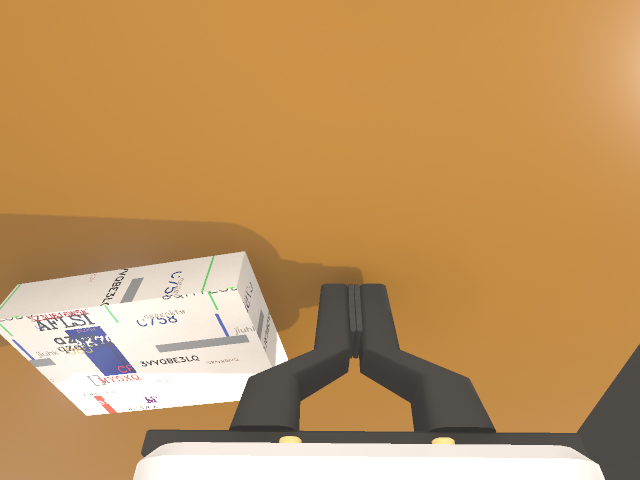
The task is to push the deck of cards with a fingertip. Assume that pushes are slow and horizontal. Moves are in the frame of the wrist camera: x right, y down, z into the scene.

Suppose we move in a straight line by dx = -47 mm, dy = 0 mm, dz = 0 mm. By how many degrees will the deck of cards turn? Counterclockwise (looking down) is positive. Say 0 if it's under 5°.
10
